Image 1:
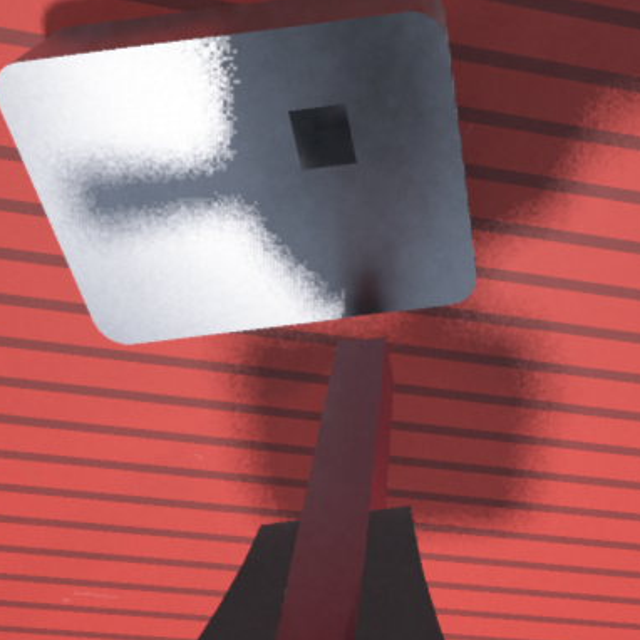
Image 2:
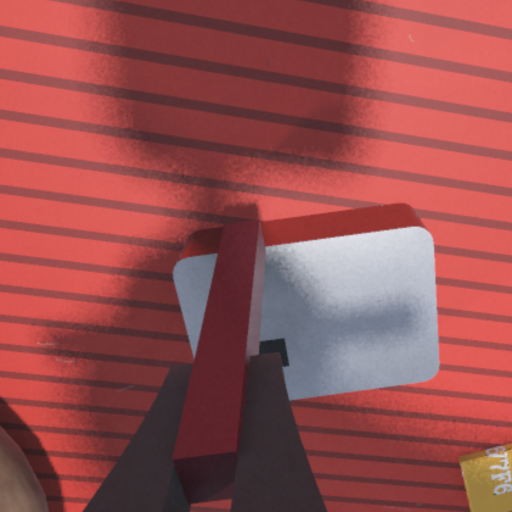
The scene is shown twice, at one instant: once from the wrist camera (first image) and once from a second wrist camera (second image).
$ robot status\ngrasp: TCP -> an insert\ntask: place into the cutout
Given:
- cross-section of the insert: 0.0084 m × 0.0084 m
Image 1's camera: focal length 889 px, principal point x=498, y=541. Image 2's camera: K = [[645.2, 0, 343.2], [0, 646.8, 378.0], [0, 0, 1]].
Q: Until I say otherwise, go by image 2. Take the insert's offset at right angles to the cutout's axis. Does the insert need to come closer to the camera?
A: No.
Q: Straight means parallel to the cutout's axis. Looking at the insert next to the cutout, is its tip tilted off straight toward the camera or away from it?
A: Its tip is tilted off toward the camera.
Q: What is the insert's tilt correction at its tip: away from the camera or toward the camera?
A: The tip needs 6° away from the camera.
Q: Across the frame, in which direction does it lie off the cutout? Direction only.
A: left
